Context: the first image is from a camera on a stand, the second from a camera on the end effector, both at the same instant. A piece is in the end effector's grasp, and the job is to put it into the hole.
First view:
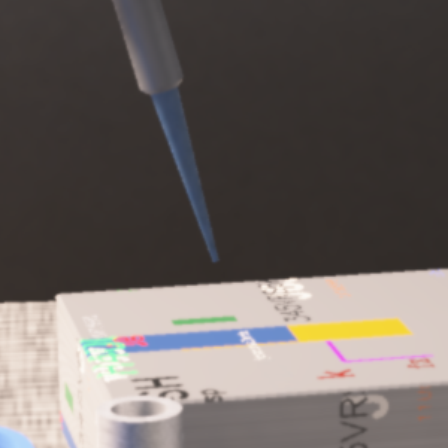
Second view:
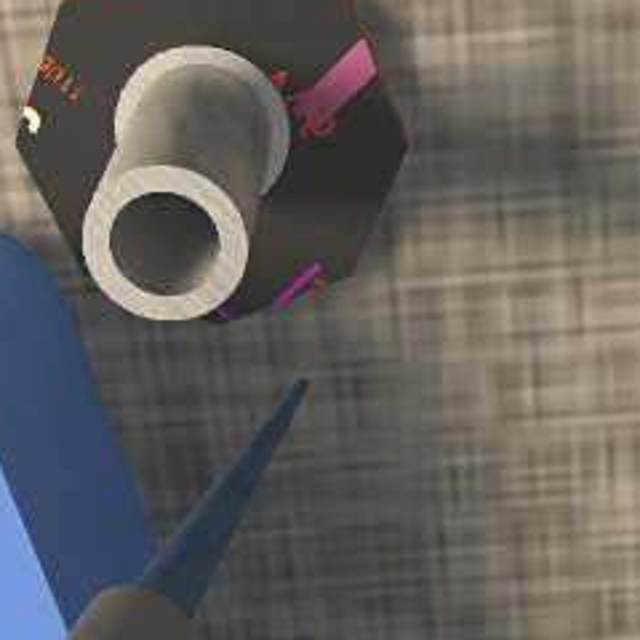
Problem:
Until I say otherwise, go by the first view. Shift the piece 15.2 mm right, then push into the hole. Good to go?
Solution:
No. That move goes the wrong way. Tilt the piece's tail end 15° right and 4° away from the camera, pivoting on its tip. Move the piece 15.2 mm left. Then guide it straight in.

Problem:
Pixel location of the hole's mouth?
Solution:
(139,408)

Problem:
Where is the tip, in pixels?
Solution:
(215,260)

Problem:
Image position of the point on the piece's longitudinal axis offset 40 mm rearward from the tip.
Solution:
(154,60)

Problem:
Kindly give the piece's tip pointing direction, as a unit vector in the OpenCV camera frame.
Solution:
[0.27, 0.90, 0.34]

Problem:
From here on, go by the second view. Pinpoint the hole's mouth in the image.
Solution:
(165,244)

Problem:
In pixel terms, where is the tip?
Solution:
(303,383)

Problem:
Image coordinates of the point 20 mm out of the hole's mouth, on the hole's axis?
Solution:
(137,326)

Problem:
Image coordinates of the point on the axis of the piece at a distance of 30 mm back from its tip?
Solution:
(172,586)

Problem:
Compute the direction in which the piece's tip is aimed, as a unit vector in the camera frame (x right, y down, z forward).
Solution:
[0.26, -0.52, 0.81]

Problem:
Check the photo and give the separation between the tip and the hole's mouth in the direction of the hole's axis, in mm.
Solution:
29.3 mm

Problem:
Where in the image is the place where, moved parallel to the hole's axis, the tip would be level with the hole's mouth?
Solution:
(318,254)

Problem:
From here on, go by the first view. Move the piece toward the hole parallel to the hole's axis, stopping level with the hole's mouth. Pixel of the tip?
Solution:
(218,409)

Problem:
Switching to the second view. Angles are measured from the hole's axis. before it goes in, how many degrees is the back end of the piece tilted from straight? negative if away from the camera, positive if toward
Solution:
-8°
